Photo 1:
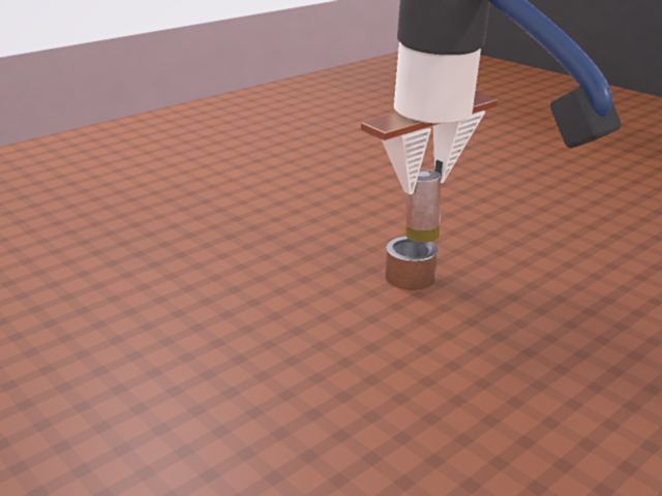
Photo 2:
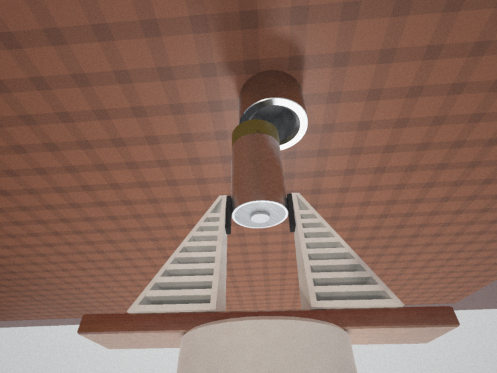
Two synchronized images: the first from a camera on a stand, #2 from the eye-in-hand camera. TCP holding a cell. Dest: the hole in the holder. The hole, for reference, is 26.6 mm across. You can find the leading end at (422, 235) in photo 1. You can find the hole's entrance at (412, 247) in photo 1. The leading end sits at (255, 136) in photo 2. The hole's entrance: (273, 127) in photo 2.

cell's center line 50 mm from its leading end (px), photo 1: (423, 175)
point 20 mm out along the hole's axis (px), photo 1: (413, 224)
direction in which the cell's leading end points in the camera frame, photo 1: [0.04, 0.90, 0.44]
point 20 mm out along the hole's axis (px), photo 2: (276, 152)
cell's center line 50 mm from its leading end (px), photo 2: (260, 216)
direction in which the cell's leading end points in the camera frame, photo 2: [-0.03, -0.82, 0.57]
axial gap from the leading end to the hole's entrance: 7 mm
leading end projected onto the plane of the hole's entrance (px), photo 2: (254, 127)
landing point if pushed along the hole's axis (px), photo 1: (422, 243)

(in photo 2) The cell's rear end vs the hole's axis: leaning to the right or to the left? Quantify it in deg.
right, 1°

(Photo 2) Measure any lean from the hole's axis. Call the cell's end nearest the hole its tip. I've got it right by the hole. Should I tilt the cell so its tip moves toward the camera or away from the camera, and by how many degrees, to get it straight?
Tip away from the camera, 3°

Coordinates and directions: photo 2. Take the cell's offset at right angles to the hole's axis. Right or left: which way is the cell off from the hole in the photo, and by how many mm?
Left, 11 mm

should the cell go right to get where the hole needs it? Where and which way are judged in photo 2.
yes

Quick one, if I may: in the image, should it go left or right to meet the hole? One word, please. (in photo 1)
left

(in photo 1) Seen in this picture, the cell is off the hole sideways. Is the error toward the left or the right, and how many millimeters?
Toward the right, 7 mm

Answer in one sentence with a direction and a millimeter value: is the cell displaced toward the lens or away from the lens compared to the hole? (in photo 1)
It is displaced 8 mm away from the lens.

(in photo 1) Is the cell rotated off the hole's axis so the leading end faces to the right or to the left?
right

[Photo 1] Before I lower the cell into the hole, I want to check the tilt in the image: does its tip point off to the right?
Yes
